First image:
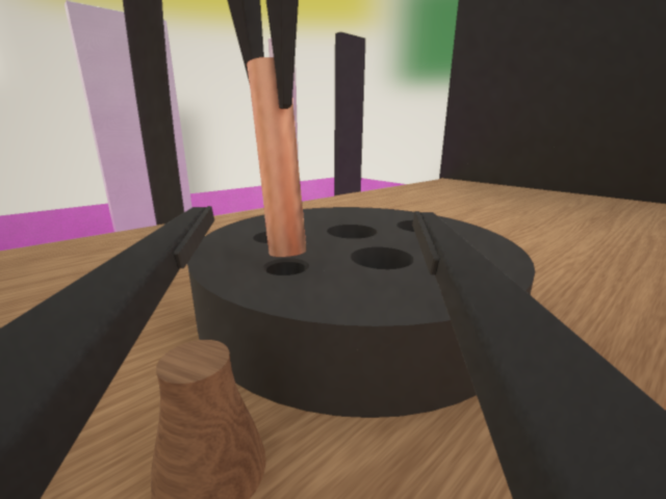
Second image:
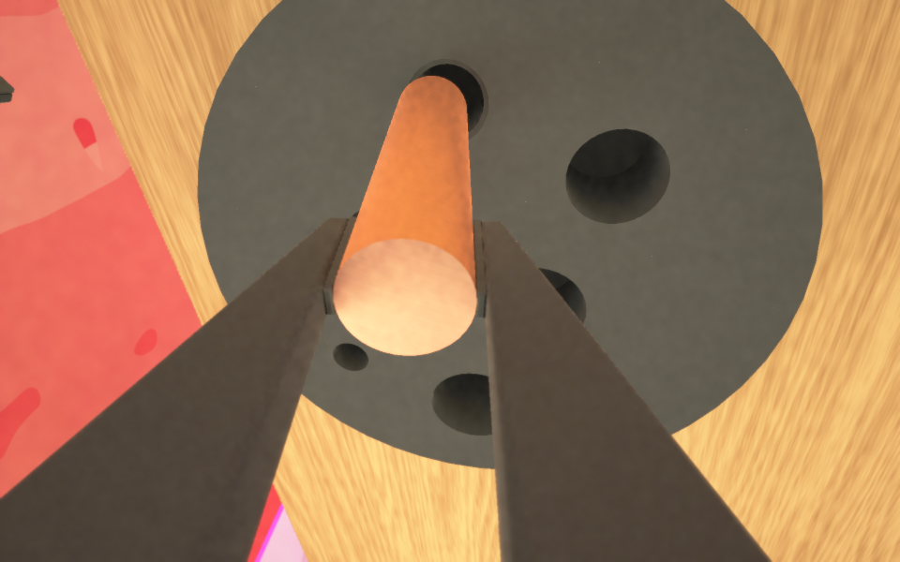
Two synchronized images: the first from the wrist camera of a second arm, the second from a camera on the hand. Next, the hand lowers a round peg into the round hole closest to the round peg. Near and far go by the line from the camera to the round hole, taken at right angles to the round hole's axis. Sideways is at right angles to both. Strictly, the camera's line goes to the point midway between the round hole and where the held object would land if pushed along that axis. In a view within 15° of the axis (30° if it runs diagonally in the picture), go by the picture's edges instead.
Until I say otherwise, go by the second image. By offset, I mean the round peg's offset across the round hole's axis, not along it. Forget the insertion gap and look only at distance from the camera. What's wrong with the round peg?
Too far from the camera.
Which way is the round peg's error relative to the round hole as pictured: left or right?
Left
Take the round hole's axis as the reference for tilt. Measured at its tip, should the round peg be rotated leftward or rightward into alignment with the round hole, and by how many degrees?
Rightward, 7°
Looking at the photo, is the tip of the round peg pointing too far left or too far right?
It's pointing too far left.
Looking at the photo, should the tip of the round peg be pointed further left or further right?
It should be pointed further right.
